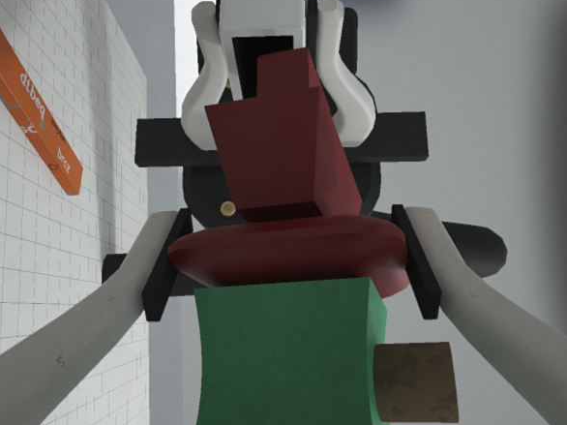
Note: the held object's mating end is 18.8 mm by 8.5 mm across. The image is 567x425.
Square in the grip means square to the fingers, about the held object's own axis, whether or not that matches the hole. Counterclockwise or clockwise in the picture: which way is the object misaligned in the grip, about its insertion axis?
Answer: counterclockwise

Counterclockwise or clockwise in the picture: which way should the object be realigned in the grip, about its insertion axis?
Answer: clockwise

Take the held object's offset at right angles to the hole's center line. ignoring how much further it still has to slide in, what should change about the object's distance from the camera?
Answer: make it farther

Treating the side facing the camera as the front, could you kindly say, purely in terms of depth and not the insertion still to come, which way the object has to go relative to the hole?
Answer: Toward the back

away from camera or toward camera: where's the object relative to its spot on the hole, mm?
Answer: toward camera, 1.5 mm

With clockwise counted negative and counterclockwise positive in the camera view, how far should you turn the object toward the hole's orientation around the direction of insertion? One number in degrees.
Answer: -14°

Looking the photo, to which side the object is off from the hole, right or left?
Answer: Right

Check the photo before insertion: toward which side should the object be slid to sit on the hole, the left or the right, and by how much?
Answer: The left, 5.5 mm
